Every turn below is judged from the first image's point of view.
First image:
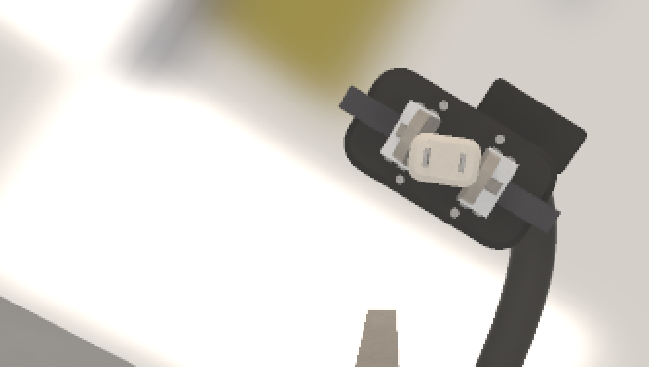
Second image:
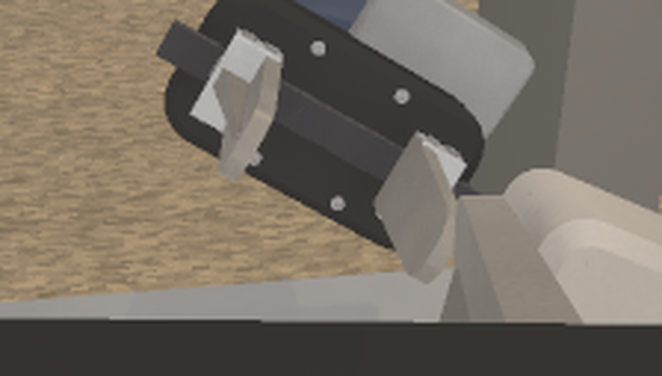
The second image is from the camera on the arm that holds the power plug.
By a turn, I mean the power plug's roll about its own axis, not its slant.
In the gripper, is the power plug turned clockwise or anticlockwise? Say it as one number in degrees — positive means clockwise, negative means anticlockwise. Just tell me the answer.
-22
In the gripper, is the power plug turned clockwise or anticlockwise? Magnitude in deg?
22° anticlockwise
